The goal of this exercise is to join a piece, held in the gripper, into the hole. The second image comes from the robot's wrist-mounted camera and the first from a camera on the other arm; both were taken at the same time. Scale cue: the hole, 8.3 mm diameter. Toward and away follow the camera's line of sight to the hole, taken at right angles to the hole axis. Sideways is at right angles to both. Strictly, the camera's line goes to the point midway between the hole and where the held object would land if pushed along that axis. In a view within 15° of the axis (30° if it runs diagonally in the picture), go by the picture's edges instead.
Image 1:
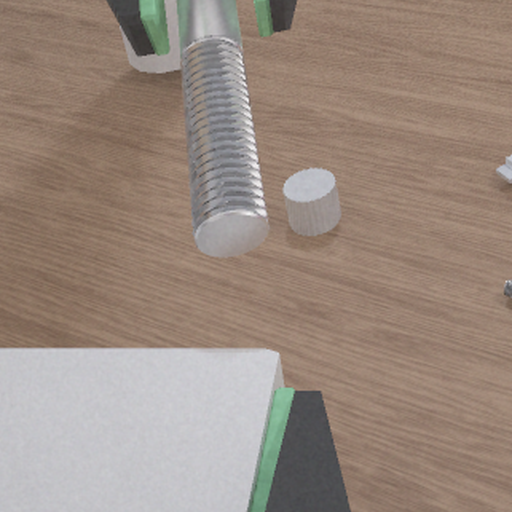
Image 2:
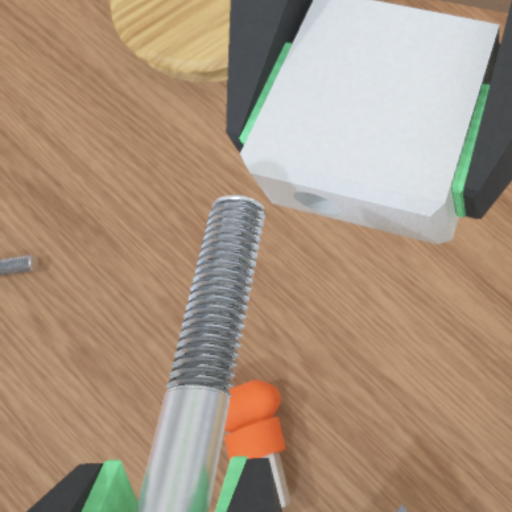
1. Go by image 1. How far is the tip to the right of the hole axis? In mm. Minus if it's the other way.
0.8
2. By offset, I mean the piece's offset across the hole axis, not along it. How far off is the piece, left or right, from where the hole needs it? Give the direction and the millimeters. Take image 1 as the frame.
0.8 mm right
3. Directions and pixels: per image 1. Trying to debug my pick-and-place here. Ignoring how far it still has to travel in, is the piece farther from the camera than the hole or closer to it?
Closer
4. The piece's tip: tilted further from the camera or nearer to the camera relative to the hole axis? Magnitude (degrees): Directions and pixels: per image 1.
4° further
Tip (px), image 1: x=232, y=236
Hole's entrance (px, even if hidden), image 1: x=176, y=391
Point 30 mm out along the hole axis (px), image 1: x=239, y=187
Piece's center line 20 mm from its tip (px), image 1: x=217, y=98
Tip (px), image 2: x=239, y=208
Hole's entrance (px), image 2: x=316, y=203
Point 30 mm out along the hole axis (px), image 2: x=242, y=387
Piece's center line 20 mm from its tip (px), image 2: x=209, y=341
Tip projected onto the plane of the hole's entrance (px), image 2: x=261, y=159
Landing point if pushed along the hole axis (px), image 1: x=213, y=300
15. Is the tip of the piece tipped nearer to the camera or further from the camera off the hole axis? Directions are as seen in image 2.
Further
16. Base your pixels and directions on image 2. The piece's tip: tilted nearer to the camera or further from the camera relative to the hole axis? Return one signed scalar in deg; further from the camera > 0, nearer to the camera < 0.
16
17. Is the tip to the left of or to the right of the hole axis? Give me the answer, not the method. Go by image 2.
Left
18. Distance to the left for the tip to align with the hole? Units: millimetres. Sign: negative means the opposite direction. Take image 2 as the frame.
-10.7
